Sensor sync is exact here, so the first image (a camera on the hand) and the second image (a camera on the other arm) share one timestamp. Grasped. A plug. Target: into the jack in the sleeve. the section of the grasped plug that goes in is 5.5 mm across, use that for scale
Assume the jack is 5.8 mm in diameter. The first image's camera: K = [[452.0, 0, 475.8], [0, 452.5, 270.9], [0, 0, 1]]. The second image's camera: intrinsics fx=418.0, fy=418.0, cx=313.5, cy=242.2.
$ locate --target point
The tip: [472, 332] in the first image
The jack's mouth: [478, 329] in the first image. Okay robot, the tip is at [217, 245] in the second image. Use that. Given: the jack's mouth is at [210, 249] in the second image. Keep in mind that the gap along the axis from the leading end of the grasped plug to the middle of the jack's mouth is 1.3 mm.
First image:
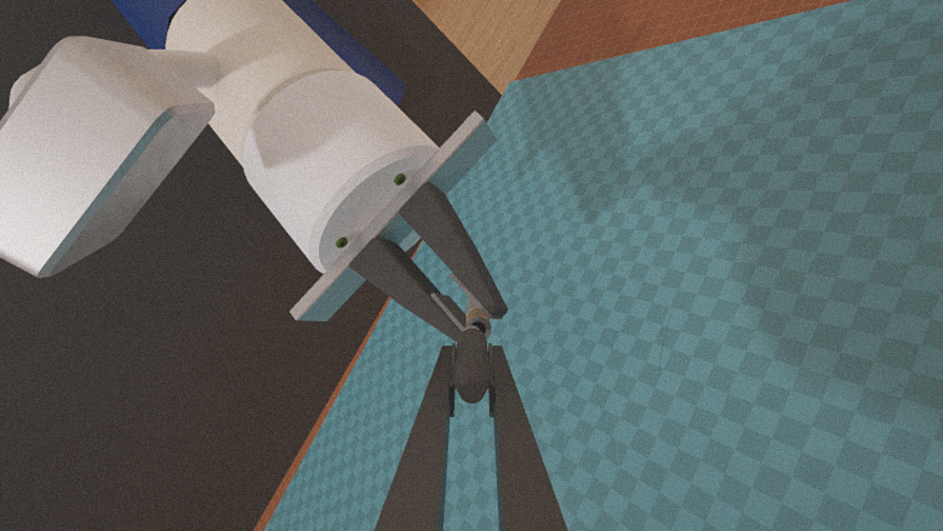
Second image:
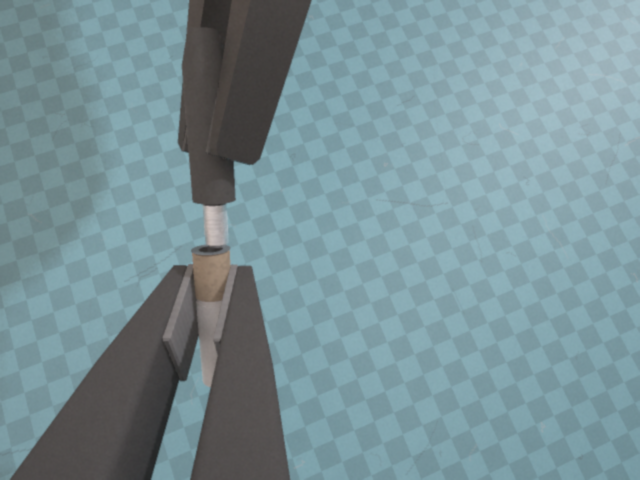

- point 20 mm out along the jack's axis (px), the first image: [479, 349]
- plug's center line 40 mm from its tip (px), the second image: [205, 67]
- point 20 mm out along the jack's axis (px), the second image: [205, 166]
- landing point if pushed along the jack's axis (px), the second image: [217, 250]
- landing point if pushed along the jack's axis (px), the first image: [472, 330]

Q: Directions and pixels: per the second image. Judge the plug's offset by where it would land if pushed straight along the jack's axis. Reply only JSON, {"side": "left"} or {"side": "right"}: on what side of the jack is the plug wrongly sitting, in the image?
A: {"side": "right"}

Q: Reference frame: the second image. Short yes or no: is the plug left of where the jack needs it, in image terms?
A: No

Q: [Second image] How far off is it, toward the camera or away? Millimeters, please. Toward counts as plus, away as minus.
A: +1.6 mm

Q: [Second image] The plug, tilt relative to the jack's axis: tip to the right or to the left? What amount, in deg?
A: 0.0 degrees
